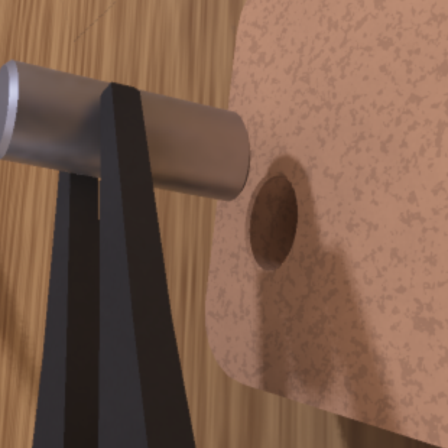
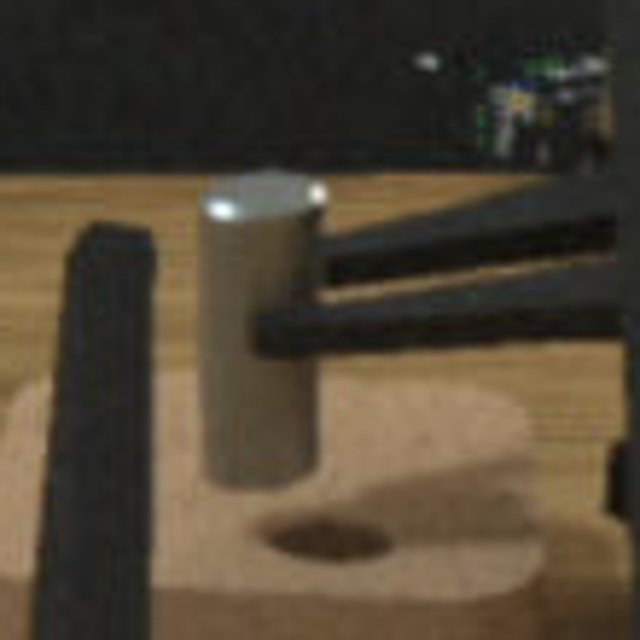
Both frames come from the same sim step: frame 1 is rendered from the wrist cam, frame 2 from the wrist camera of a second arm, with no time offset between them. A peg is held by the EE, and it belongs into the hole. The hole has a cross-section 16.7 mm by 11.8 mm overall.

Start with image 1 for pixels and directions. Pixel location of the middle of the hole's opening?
[270, 222]

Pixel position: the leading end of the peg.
[234, 156]

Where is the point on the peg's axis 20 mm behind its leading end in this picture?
[129, 134]

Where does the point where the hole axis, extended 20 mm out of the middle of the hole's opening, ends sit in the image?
[178, 205]

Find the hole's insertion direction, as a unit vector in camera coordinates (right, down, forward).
[0.86, 0.19, 0.48]

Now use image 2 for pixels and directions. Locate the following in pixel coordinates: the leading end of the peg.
[260, 472]

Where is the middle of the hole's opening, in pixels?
[332, 540]

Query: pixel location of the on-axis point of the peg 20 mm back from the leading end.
[260, 343]

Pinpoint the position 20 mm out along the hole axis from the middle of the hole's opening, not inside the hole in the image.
[336, 405]

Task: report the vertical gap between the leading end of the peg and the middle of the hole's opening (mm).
9.7

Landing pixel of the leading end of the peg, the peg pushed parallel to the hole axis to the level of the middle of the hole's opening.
[258, 537]

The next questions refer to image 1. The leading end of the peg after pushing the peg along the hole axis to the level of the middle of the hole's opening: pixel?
[276, 166]

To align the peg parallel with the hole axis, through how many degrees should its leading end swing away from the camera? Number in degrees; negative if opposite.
7

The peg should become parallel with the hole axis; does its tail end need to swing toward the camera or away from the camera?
toward

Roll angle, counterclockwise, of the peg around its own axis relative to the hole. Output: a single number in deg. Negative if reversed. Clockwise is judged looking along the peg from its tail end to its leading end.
20

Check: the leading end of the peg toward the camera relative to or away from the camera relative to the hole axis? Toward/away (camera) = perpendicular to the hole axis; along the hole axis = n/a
away
